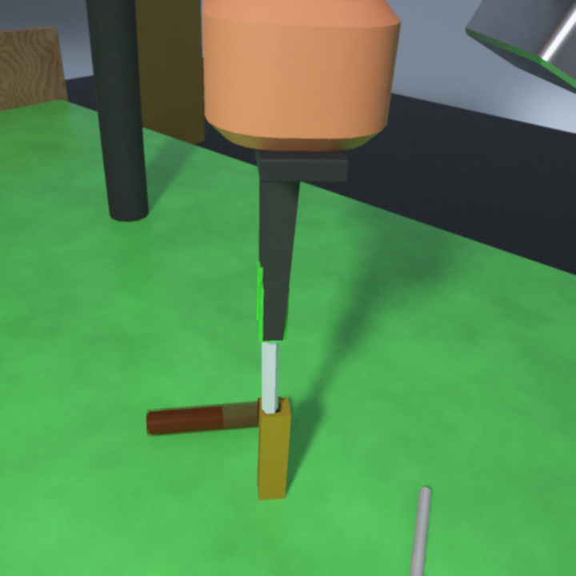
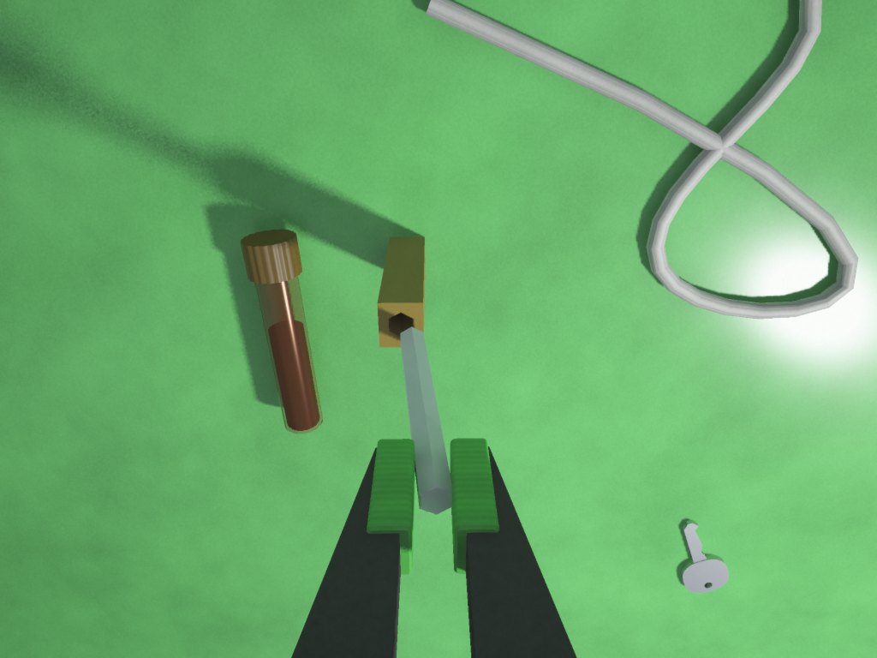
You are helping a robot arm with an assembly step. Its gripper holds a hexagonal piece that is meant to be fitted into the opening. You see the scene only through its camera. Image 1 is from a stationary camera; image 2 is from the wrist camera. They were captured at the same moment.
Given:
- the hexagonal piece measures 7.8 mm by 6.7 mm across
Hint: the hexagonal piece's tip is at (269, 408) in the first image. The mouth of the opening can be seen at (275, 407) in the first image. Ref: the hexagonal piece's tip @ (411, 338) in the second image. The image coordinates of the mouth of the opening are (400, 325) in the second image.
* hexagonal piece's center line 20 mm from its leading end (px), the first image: (270, 379)
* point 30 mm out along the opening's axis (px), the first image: (277, 359)
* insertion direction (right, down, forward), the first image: [-0.05, 0.85, 0.53]
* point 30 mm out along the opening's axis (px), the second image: (395, 378)
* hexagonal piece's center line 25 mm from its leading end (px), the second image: (419, 385)
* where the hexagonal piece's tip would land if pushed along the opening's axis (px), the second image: (412, 334)
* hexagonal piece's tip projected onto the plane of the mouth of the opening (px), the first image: (269, 411)
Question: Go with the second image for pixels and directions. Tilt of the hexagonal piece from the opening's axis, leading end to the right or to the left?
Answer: left
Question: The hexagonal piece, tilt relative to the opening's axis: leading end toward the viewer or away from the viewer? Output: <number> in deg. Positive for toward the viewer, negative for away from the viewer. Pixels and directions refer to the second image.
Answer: 1
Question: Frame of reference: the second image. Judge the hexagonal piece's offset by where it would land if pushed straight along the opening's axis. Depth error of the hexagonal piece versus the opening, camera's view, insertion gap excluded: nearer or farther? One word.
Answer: farther
